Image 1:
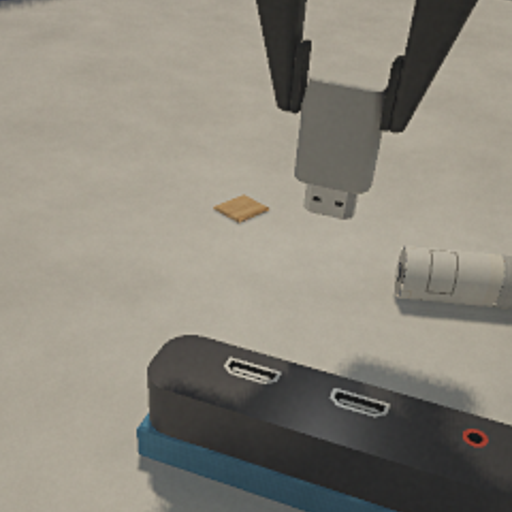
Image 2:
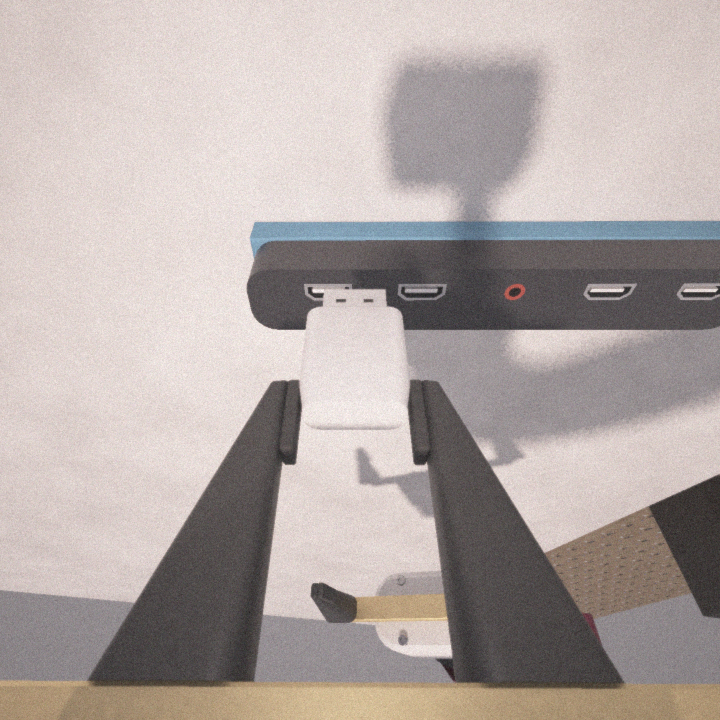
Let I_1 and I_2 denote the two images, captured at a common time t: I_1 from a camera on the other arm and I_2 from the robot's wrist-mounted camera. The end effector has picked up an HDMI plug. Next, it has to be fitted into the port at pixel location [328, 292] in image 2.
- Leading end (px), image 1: (327,212)
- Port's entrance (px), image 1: (251,371)
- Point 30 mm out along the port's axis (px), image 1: (258,283)
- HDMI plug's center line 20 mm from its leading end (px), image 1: (339,139)
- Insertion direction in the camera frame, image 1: [-0.05, 0.71, 0.70]
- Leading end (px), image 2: (354,296)
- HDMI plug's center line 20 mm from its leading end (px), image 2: (354,358)
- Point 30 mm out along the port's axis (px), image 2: (324,354)
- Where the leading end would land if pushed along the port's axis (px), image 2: (354,215)
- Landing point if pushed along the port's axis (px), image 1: (310,327)
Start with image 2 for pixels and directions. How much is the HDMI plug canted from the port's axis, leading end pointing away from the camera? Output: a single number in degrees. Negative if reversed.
0
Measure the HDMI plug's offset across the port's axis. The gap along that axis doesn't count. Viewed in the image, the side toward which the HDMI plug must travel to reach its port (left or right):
Left
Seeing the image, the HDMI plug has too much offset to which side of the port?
The right
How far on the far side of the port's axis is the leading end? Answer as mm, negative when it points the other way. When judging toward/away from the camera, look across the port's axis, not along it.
-28.8
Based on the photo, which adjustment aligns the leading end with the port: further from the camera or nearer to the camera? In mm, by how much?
28.8 mm further
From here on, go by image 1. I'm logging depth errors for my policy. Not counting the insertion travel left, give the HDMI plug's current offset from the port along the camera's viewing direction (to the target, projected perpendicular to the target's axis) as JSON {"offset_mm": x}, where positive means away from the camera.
{"offset_mm": 25.0}
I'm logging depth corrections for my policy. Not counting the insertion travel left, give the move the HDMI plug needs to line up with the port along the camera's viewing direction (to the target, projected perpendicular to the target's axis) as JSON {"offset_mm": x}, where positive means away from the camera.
{"offset_mm": -25.0}
